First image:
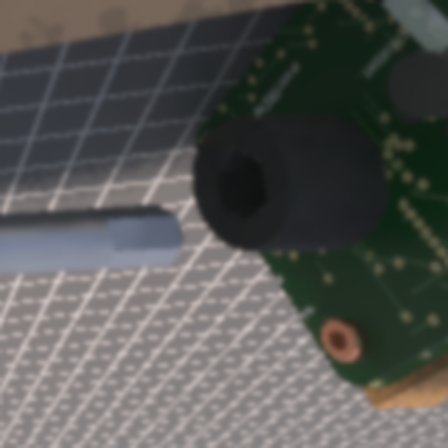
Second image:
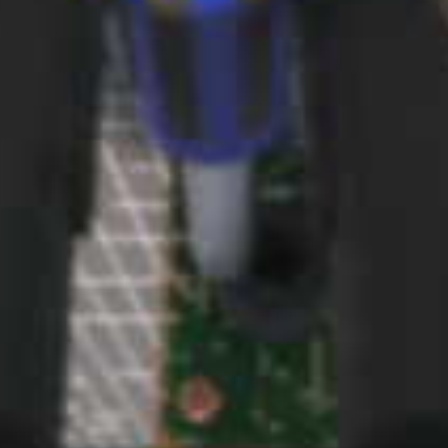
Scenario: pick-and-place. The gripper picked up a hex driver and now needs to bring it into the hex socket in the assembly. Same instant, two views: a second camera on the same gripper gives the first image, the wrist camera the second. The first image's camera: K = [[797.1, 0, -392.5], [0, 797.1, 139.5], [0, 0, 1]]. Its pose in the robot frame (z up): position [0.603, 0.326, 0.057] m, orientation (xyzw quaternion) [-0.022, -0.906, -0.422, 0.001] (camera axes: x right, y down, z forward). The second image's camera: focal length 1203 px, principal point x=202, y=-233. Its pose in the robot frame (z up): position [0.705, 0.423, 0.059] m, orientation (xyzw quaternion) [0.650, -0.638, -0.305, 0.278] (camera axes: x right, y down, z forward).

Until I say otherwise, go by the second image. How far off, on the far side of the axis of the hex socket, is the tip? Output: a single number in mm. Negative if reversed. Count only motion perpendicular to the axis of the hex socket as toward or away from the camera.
-2.9

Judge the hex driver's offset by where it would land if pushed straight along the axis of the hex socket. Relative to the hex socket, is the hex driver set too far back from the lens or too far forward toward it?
Too far forward toward the lens, 2.9 mm.

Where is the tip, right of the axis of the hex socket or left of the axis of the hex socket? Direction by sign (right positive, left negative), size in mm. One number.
-7.8

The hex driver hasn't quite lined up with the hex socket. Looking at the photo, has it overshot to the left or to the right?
It has overshot to the left.

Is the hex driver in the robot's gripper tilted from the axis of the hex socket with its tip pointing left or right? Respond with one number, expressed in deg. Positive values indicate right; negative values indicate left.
+2
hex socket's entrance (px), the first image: x=237, y=184
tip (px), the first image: x=167, y=234
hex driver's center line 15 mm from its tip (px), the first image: x=58, y=240
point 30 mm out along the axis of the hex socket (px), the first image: x=13, y=193
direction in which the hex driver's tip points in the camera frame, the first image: [1.00, -0.06, -0.04]
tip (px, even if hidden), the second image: x=222, y=252
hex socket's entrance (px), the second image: x=275, y=254
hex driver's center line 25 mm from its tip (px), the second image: x=218, y=183
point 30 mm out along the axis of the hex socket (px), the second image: x=285, y=173
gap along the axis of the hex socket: 6.5 mm
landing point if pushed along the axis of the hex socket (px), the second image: x=222, y=268
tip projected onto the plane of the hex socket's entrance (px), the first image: x=214, y=232
